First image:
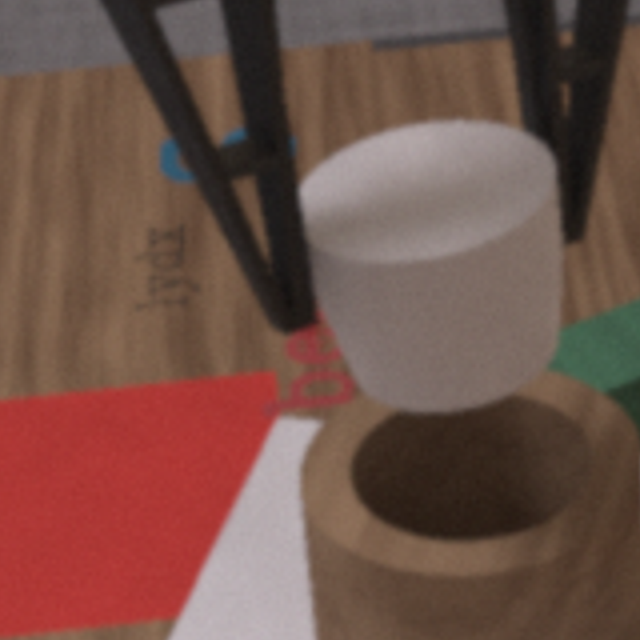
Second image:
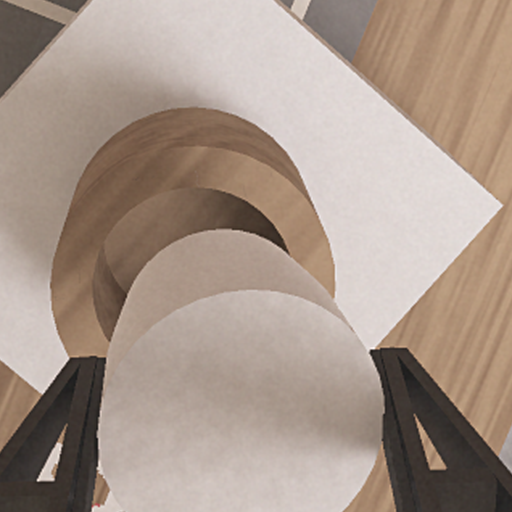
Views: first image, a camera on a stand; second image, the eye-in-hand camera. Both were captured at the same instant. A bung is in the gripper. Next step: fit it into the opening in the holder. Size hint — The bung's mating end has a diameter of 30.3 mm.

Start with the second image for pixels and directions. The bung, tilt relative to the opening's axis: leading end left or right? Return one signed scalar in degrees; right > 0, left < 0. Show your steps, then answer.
Leading end at [218, 320]
20 mm back along its center line: [239, 408]
If it were straight, that would be at [226, 395]
The difference has a component of 12.4 px right
At about 8.79 px/mm, that's 12.4 / 8.79 = 1.4 mm
Its rear end leans asin(1.4 / 20) = 4° that way, so its leading end points left
Final answer: -4
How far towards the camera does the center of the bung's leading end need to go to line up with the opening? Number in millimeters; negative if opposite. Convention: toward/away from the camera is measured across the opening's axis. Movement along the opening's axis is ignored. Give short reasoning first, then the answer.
The second image: leading end at [218, 320], opening at [193, 286]
The first image: leading end at [455, 351], opening at [471, 464]
Let g be the gap along the axis, d the offset away from the second image's camera, and s the offset to the right in the second image
s ≈ 3.1 mm
In the second image it looks 4.4 mm out along the axis: 0.37 g + 0.93 d - 0.02 s = 4.4
In the first image it looks 13.8 mm out along the axis: 0.8 g + 0.53 d - 0.3 s = 13.8
Solving: g = 20.7 mm, d = -3.4 mm
Final answer: -3.4
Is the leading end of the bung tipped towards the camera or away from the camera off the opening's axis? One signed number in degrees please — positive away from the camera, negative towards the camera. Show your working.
If it were straight, the bung would be seen about 24° from end-on
It's seen about 29° from end-on
Its rear end leans 29 - 24 = 5° away from the camera, so its leading end points towards the camera
Final answer: -5
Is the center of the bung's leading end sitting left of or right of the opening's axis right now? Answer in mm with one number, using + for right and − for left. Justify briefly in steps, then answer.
Leading end at [218, 320], opening at [193, 286]
Gap along the axis ≈ 20.9 mm
Pushed straight in, it lands at [212, 262]
Its miss has a component of 20.4 px right
Scale that way ≈ 6.51 px/mm
Offset = 20.4 / 6.51 = 3.1 mm
Final answer: +3.1
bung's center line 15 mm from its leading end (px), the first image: [435, 248]
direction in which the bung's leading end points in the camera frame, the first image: [0.15, 0.89, 0.44]
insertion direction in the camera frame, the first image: [0.04, 0.88, 0.47]
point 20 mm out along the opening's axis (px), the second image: [196, 345]
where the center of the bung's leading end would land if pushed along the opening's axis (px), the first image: [465, 487]
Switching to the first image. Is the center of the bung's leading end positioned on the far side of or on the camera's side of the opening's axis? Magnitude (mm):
4.7 mm to the camera's side
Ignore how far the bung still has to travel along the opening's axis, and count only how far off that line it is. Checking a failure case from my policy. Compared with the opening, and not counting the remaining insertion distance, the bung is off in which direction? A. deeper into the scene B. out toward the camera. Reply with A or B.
B
